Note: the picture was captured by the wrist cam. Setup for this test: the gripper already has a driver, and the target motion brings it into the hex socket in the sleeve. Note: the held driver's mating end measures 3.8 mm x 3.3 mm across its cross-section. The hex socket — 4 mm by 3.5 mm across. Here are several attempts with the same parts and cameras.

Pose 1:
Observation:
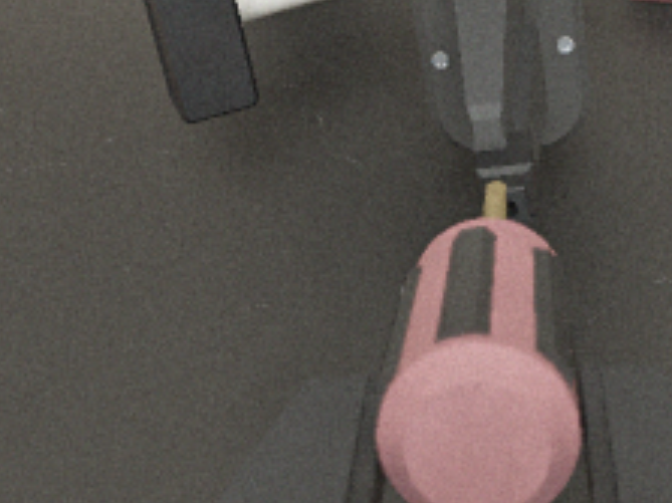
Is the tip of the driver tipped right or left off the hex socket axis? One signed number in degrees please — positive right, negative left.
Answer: 1
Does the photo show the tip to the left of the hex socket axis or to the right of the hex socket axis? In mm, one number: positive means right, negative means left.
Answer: -2
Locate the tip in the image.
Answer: (496, 190)

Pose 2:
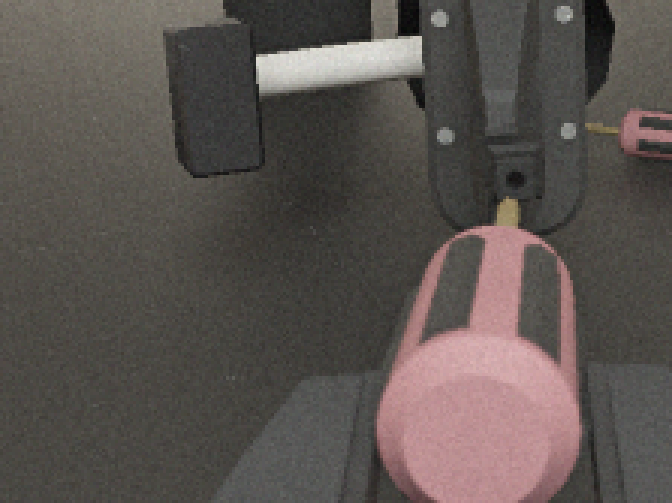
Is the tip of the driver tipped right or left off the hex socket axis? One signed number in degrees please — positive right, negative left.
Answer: 2
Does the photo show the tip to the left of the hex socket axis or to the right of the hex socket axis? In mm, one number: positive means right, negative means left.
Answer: -1
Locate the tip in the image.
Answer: (509, 207)

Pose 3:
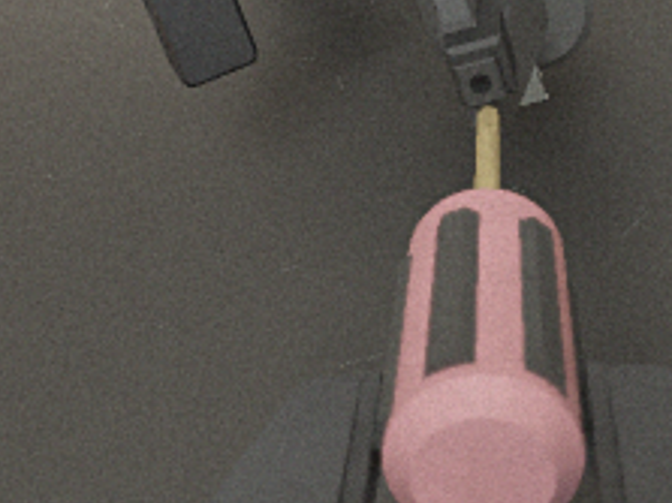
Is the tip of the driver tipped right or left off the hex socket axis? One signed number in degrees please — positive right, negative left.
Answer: 0
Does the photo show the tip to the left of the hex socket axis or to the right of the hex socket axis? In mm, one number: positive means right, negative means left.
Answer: 1
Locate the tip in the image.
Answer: (488, 115)

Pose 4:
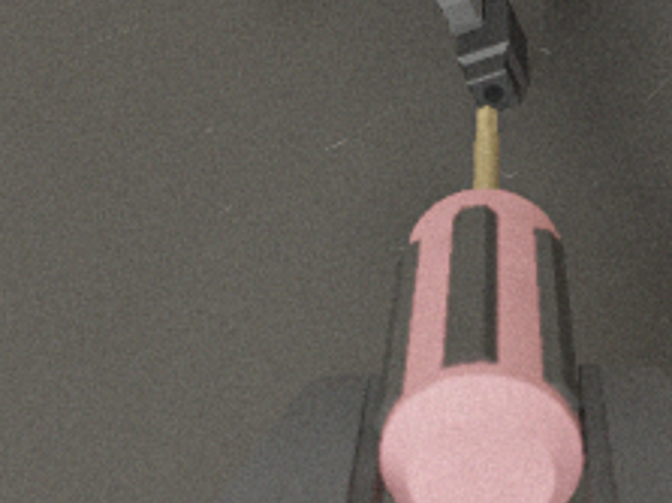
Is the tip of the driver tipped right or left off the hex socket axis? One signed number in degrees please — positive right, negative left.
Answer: 1
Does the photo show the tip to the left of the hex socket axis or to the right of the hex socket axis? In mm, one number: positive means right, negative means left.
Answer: -1
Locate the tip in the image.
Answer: (487, 115)

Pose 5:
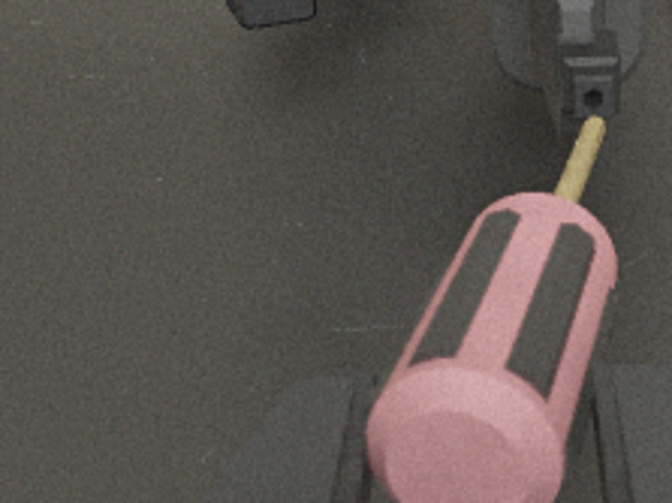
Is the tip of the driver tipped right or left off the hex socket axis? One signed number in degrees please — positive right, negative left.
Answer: 10
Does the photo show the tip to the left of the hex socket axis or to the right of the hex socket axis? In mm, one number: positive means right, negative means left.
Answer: 0
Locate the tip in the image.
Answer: (595, 125)

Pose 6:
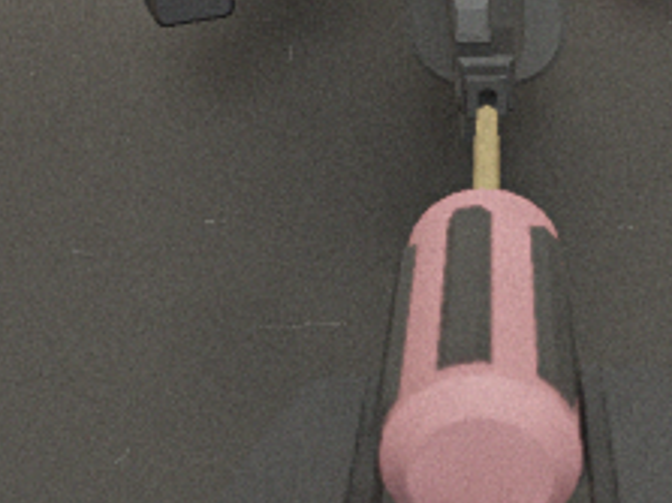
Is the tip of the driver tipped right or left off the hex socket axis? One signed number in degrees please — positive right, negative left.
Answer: 0
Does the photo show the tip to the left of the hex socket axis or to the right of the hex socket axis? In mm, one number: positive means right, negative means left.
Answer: 0
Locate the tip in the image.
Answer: (487, 115)

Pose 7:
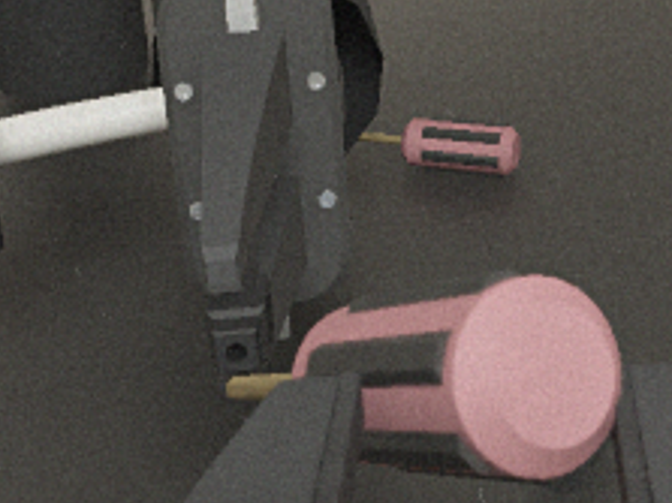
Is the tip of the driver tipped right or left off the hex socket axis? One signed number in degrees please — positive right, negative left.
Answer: -19
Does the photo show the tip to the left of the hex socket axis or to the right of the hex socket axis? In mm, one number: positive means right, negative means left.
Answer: 1
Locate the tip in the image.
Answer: (235, 388)

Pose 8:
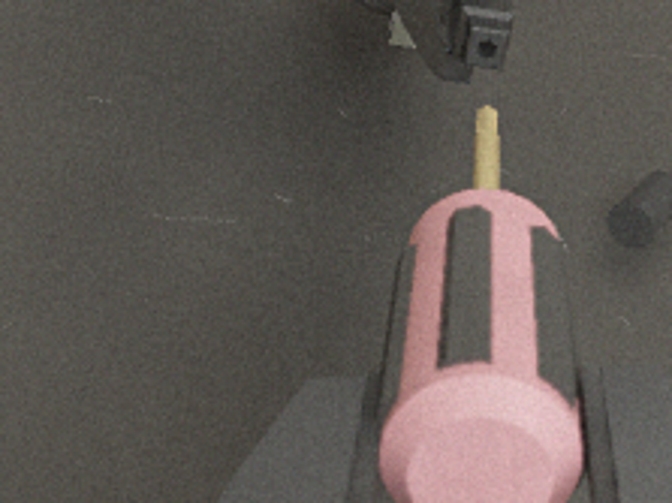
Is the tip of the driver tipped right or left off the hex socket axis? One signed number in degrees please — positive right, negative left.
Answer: 5
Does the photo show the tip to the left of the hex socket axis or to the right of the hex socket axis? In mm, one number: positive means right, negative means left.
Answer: -3
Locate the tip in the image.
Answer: (487, 115)
